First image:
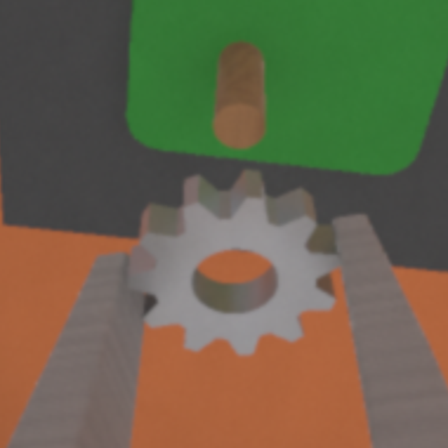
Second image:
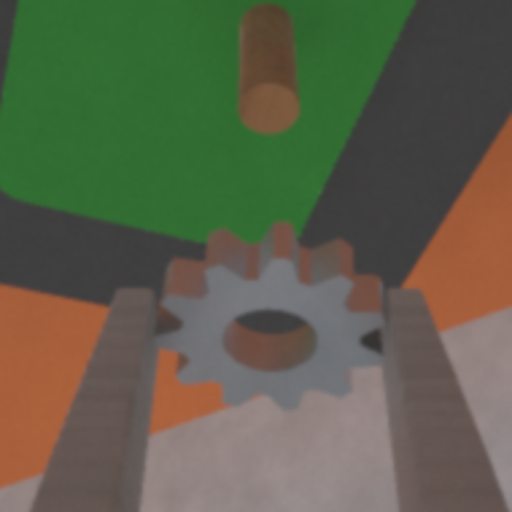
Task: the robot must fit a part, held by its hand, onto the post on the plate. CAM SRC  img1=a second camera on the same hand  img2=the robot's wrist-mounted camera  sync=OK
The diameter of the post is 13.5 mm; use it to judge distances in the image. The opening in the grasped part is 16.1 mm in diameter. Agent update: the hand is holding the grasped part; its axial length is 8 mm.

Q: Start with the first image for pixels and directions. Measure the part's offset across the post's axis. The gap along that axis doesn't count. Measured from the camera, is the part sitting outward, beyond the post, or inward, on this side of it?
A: Inward

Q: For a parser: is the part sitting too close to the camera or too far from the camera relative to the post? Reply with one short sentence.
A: It is too close to the camera.

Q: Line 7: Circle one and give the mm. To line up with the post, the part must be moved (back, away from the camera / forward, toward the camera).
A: Back, away from the camera, 4.4 mm

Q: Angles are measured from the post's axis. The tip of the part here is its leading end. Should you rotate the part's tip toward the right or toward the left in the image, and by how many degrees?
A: Toward the right, 3°
